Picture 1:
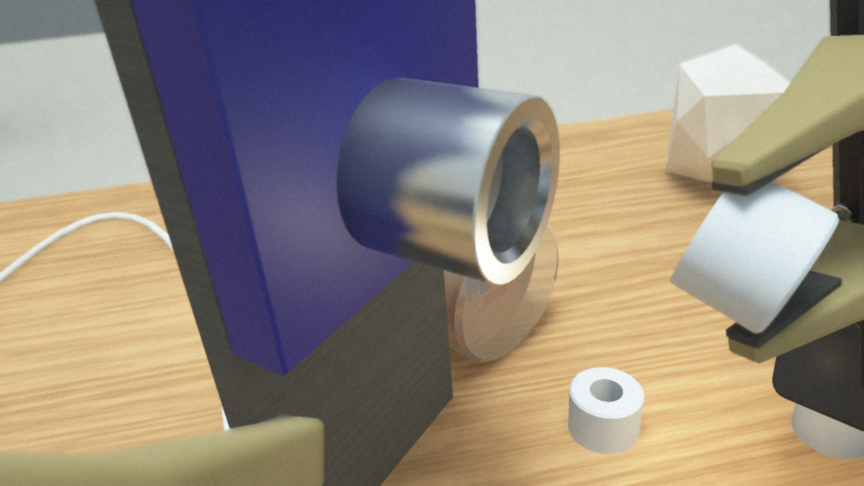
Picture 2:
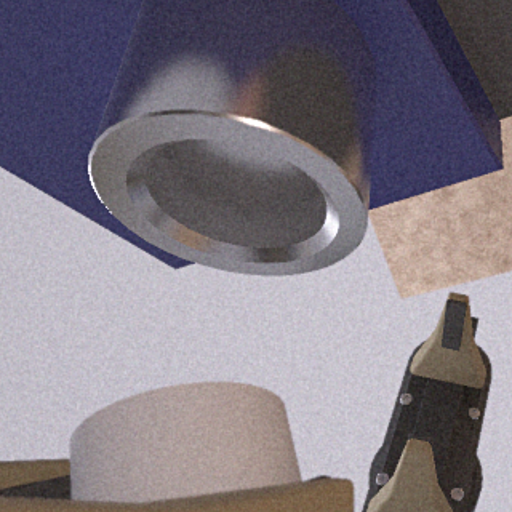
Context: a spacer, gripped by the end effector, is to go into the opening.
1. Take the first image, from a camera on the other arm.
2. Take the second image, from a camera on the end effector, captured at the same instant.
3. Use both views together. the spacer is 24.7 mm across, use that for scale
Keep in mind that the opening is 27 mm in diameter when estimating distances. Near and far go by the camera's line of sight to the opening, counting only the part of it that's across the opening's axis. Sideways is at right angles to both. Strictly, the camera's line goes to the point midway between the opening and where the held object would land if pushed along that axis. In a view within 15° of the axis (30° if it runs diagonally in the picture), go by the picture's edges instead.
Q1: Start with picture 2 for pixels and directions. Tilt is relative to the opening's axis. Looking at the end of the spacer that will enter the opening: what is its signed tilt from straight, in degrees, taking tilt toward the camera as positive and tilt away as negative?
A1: -10°
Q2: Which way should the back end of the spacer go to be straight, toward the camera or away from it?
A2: Away from the camera, by 10°.
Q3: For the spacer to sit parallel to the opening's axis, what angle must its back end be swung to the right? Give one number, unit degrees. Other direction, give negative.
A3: -15
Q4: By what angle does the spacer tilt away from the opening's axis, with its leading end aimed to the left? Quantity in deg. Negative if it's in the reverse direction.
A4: +15
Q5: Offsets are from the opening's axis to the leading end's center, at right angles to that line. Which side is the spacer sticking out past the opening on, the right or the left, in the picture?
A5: left
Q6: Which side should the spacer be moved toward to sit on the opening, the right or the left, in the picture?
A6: right
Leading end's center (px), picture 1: (706, 226)
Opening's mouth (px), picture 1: (521, 192)
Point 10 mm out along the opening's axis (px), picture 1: (566, 202)
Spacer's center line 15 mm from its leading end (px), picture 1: (784, 269)
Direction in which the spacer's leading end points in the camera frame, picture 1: [-0.77, -0.52, 0.37]
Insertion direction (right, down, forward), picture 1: [-0.84, -0.23, 0.49]
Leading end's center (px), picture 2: (186, 430)
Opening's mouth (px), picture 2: (239, 210)
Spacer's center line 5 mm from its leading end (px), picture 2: (191, 465)
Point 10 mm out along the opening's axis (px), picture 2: (229, 262)
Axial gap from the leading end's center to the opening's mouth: 37 mm
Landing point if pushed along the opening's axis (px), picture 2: (231, 206)
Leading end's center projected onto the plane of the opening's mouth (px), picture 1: (524, 188)
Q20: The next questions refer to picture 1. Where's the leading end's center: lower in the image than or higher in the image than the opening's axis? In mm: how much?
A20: Higher, 1 mm
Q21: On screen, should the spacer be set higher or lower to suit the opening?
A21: lower
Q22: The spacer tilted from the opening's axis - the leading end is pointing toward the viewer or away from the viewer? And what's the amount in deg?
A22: Toward, 4°
